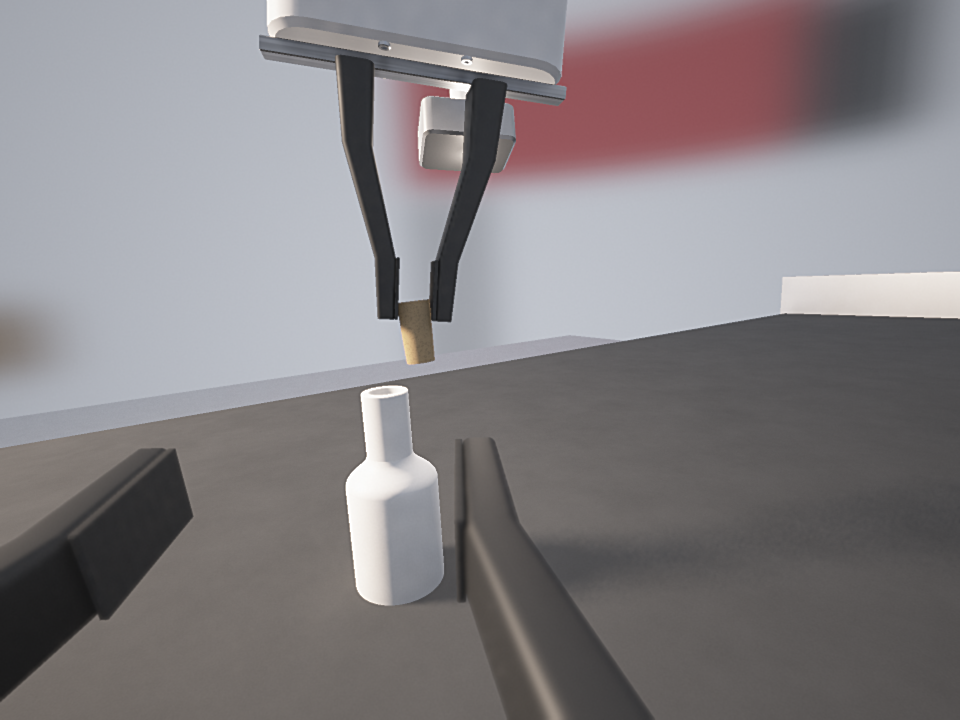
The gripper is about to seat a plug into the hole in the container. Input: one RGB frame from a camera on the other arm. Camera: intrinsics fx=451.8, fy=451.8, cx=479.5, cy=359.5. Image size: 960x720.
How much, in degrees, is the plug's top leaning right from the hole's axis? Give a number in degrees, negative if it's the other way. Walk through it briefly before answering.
Leading end at (421, 361)
20 mm back along its center line: (415, 320)
If it were straight, that would be at (418, 320)
The difference has a component of 2.5 px left
At about 2.11 px/mm, that's 2.5 / 2.11 = 1.2 mm
Its top leans asin(1.2 / 20) = 3° that way, so its leading end points right
Answer: -3

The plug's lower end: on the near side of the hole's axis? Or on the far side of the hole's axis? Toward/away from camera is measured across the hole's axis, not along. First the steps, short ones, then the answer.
Leading end at (421, 361), hole at (384, 391)
Gap along the axis ≈ 11.3 mm
Pushed straight in, it lands at (422, 384)
Its miss has a component of 3.4 px to the far side
Scale that way ≈ 0.47 px/mm
Offset = 3.4 / 0.47 = 7.2 mm
Answer: far side
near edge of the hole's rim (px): (384, 395)
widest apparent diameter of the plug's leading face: 28 px
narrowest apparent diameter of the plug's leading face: 4 px
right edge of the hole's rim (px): (401, 389)
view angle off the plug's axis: 82 degrees
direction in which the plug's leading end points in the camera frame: [0.11, 0.98, 0.15]
